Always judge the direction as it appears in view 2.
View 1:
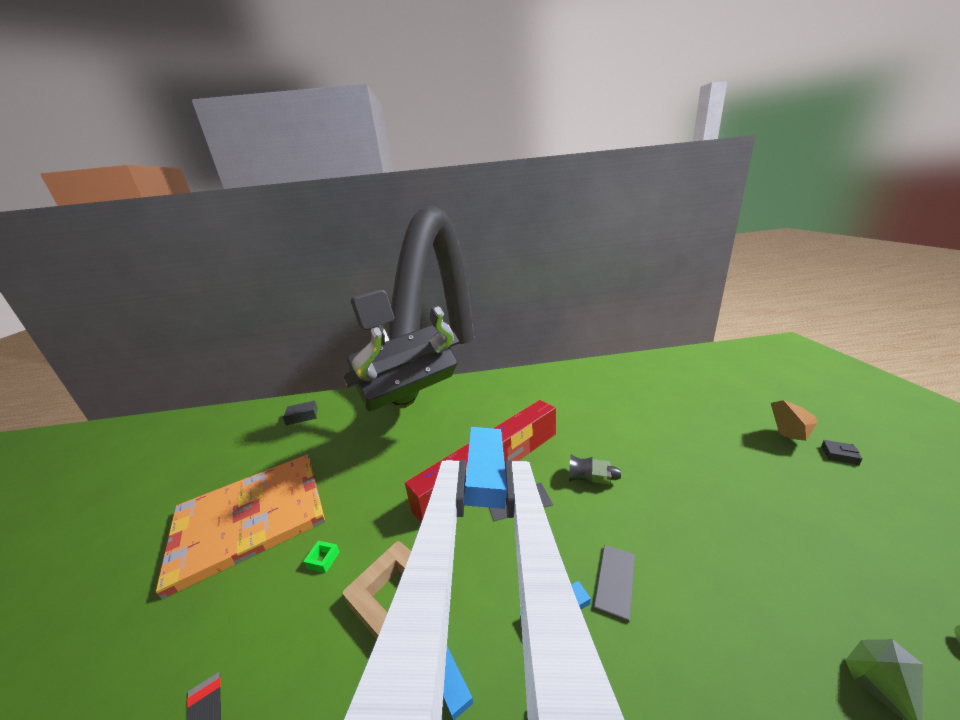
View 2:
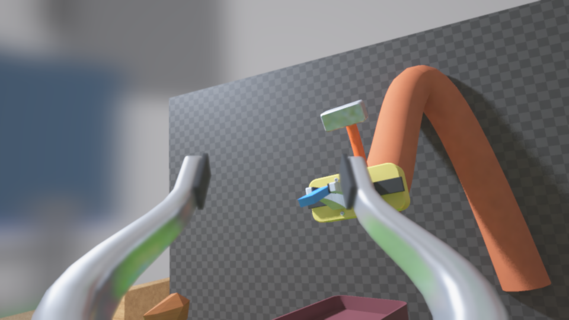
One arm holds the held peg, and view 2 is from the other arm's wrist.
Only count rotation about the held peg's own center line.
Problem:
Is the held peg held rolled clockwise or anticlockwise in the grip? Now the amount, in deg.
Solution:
5° anticlockwise

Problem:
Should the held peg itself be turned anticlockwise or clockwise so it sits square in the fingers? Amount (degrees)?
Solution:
5° clockwise

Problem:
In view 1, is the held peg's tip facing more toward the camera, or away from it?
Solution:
Away
